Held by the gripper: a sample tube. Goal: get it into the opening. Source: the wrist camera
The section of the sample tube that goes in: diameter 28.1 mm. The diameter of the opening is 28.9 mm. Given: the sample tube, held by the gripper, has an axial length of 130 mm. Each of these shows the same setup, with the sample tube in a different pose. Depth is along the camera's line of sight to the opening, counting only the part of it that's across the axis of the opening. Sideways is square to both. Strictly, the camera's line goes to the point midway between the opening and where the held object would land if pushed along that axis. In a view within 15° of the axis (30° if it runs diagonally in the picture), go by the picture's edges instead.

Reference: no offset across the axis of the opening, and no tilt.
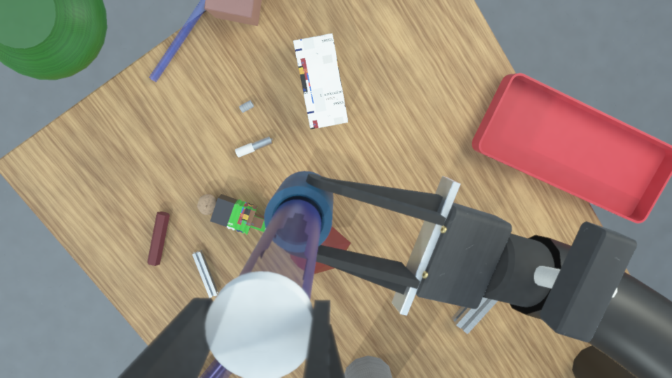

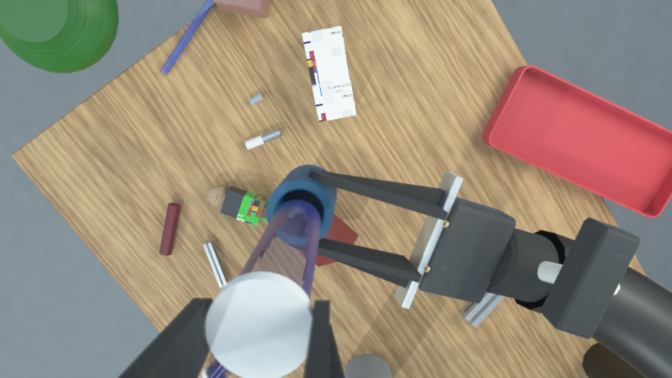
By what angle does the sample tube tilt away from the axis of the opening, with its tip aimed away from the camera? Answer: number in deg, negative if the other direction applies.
2
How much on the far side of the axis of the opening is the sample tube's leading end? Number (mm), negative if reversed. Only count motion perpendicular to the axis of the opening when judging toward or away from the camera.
2.5
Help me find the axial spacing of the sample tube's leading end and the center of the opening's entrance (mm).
11.4 mm

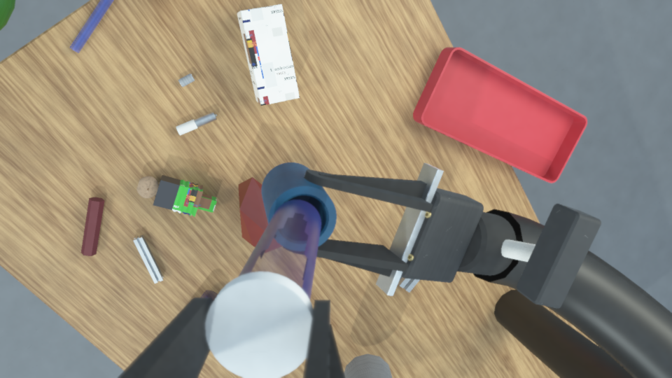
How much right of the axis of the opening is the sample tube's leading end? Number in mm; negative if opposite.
-4.0
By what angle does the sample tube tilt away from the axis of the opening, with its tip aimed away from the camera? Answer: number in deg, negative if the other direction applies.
10
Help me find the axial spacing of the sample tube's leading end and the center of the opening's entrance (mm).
3.8 mm

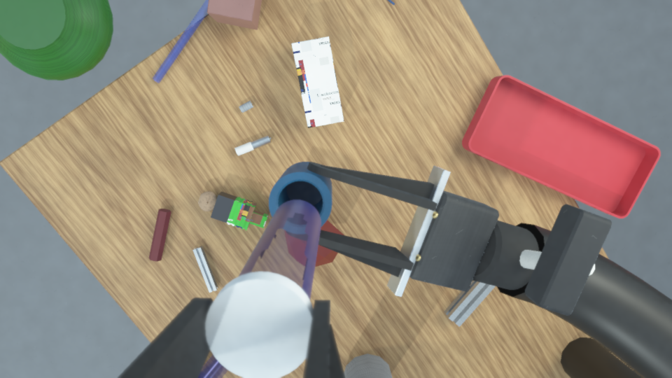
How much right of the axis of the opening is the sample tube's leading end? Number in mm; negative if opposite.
0.0
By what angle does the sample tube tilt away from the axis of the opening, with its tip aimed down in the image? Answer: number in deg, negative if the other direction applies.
-1
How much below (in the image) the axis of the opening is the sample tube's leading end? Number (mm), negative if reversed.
5.5
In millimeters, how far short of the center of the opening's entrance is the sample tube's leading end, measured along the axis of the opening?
Can't tell exactly from nearly end-on: about 12 to 44 mm. A look from the side would help.

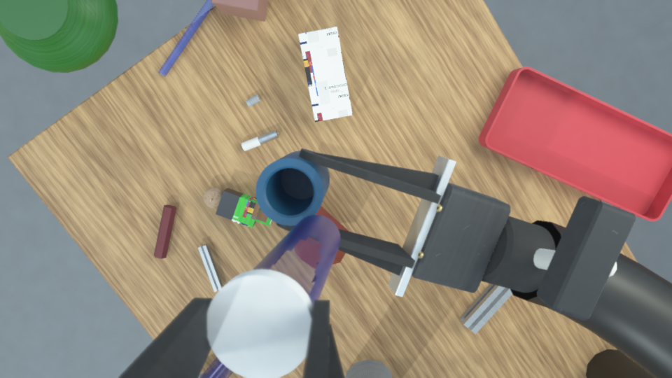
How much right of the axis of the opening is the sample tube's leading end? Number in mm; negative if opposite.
16.9
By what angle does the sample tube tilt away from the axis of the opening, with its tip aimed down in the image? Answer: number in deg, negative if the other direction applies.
2
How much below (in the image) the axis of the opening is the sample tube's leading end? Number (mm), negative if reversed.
25.4
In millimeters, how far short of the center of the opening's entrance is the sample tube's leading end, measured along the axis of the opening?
Can't tell exactly from nearly end-on: about 0 to 22 mm. A look from the side would help.

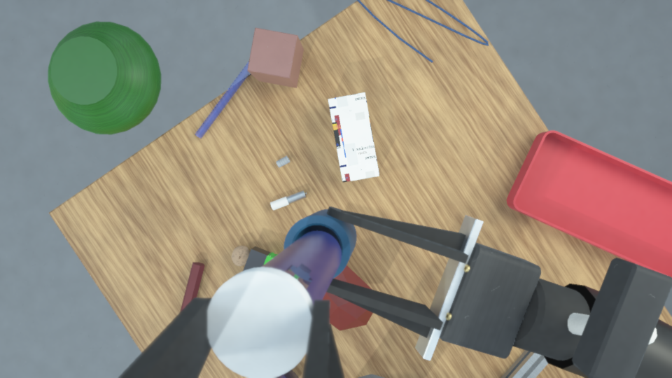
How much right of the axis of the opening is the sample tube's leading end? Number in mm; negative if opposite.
2.0
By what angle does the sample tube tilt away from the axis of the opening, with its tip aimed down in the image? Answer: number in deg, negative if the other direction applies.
-1
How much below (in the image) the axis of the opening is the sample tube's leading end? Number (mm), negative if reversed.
1.8
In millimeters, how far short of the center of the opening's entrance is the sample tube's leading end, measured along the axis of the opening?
Can't tell exactly from nearly end-on: about 0 to 22 mm. A look from the side would help.

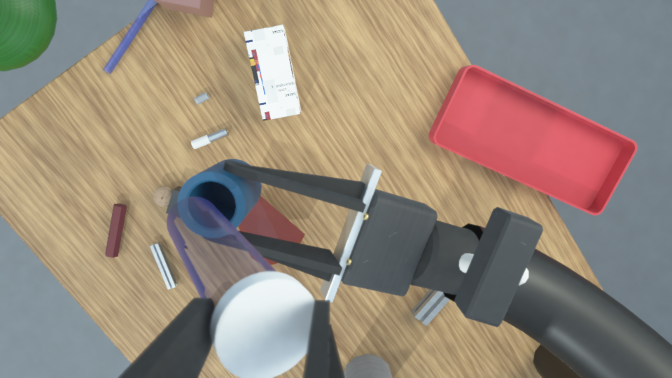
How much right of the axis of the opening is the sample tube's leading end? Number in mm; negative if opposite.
-4.1
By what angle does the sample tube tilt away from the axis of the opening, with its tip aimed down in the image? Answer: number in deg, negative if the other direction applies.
-2
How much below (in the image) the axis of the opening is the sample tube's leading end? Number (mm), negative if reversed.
3.6
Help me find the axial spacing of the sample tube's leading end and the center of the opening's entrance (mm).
23.2 mm

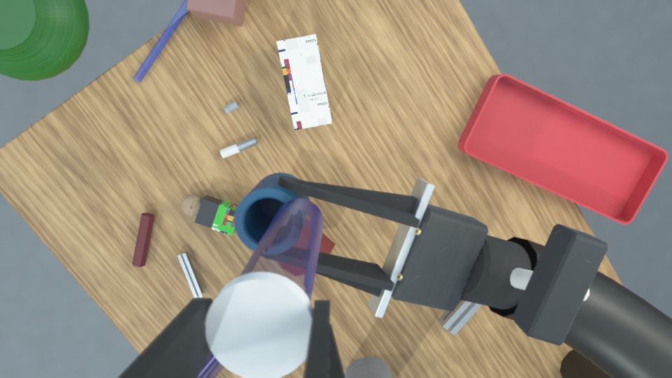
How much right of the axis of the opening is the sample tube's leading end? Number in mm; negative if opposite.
16.6
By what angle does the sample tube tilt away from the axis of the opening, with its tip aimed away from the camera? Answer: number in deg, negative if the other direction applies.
-1
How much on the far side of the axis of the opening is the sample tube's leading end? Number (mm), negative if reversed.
-9.4
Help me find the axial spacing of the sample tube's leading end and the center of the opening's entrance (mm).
5.3 mm
